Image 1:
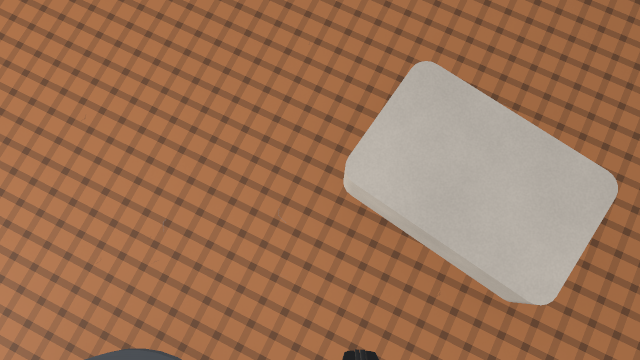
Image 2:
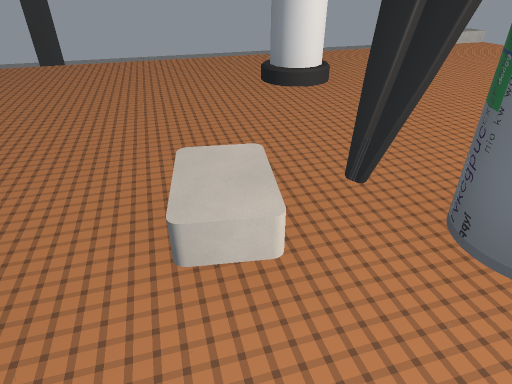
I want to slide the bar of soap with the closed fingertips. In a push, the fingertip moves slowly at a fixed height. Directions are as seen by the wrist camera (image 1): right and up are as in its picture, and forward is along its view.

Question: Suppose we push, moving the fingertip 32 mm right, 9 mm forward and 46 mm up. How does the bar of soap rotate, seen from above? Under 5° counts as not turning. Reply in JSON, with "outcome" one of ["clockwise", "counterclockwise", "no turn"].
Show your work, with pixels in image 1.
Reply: The push goes from [359, 358] to [450, 217].
In image 1, it goes mostly up.
The center of mass is at [470, 183].
The push's line passes through the center of mass.
Pushing up, through the center of mass, slides it with almost no turn.
Answer: {"outcome": "no turn"}
